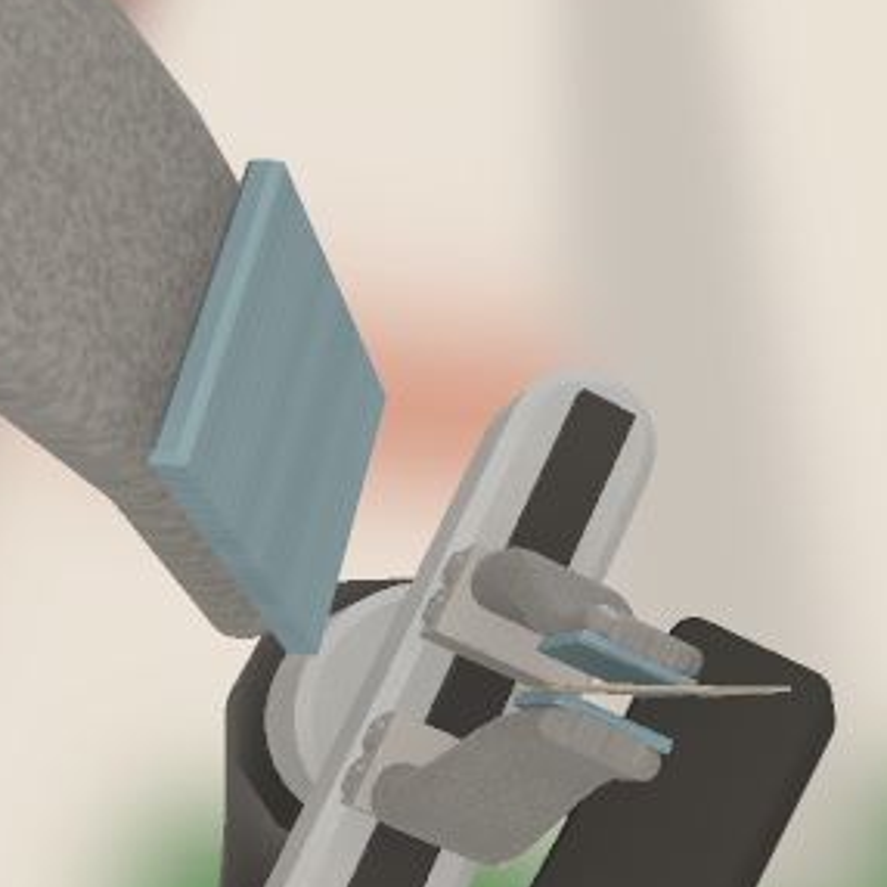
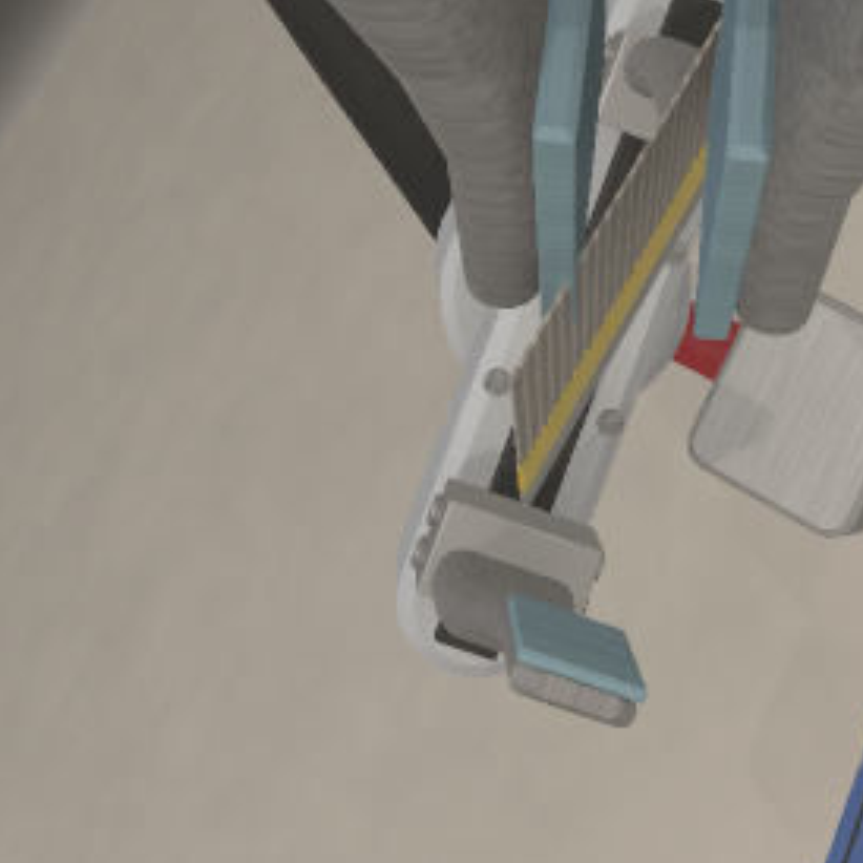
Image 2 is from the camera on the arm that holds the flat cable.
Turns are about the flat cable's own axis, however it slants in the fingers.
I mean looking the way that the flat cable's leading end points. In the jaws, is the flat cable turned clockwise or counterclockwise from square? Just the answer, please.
clockwise
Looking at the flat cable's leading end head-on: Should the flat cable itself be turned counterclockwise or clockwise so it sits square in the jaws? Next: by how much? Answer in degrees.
clockwise, 23 degrees
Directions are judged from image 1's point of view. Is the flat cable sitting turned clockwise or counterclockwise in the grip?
counterclockwise
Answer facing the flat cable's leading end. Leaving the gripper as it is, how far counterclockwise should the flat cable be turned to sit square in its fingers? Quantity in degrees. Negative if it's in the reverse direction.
-23
